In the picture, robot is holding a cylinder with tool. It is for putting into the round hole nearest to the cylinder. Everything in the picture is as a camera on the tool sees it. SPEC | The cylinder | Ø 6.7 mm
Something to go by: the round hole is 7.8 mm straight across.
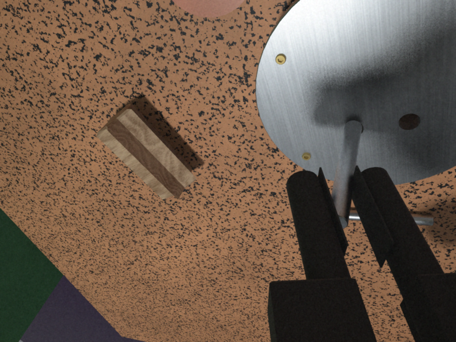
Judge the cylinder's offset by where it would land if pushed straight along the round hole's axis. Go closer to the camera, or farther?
Farther.
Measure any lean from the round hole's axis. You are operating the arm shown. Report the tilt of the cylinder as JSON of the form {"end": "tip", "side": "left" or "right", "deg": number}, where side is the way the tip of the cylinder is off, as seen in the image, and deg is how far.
{"end": "tip", "side": "right", "deg": 6}
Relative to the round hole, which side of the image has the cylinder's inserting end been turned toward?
Right
